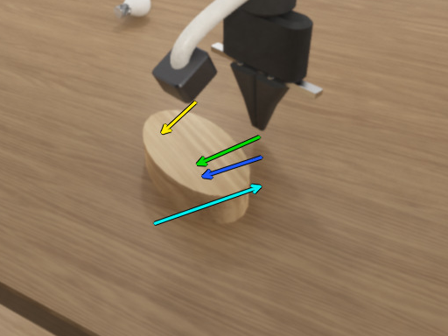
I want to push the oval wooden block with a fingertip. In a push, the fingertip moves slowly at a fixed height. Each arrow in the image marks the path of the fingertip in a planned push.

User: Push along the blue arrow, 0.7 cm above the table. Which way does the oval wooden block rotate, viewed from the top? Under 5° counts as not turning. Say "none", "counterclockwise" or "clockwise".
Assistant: clockwise
